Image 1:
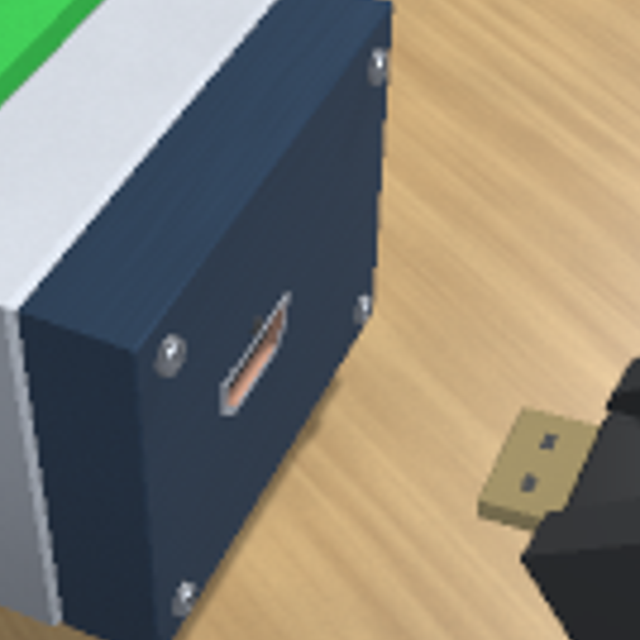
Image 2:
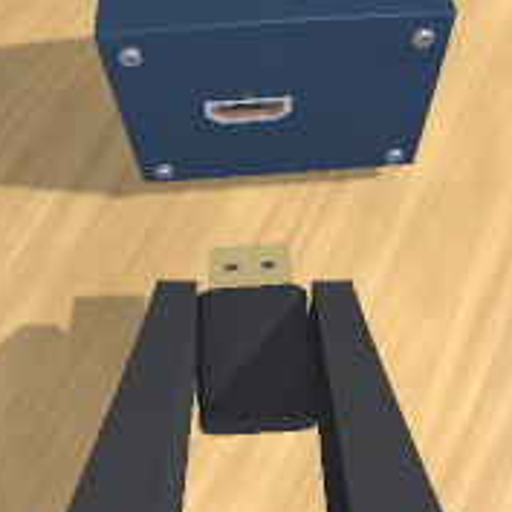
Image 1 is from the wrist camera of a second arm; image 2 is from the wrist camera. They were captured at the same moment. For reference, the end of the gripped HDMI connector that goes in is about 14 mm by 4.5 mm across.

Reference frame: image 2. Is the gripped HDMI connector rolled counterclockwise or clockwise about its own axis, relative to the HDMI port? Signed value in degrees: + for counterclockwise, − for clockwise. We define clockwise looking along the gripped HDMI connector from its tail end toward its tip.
1
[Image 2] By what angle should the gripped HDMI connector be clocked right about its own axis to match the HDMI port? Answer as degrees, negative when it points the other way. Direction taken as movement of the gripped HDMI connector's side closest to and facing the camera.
1
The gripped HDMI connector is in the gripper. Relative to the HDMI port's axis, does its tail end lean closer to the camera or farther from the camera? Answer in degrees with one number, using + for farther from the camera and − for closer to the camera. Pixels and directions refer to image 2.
-7
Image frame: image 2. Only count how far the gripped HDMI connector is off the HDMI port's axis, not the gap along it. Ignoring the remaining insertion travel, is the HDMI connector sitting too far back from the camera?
Yes.
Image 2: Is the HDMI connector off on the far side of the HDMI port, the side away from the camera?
Yes
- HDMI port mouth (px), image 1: (255, 359)
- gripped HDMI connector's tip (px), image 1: (500, 466)
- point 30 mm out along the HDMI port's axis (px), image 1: (514, 447)
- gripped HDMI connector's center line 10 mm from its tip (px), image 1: (592, 491)
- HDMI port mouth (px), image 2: (248, 110)
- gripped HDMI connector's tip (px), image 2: (249, 251)
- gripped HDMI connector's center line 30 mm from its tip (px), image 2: (257, 416)
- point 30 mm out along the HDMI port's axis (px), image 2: (258, 250)
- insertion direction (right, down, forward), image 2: [-0.06, -0.84, 0.54]
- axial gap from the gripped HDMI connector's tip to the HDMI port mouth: 29.2 mm
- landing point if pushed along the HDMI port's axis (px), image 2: (241, 116)
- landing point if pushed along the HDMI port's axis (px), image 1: (250, 380)
